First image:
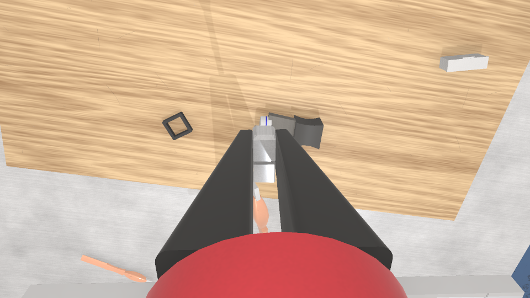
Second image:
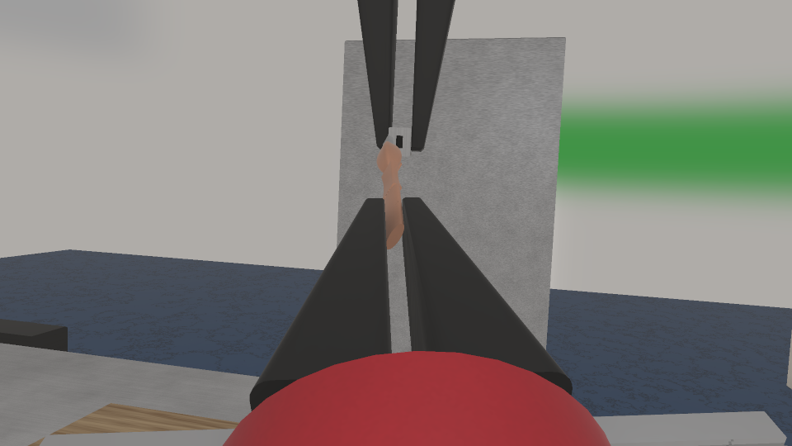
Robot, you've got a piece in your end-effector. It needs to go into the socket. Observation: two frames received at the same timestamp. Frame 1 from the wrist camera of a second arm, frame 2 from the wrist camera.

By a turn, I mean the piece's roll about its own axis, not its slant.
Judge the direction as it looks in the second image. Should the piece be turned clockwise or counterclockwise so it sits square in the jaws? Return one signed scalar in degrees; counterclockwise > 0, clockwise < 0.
29.3
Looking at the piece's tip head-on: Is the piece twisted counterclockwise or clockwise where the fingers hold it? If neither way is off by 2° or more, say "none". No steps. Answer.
Counterclockwise
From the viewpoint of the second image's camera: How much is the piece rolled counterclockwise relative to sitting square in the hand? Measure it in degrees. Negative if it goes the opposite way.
-29.3
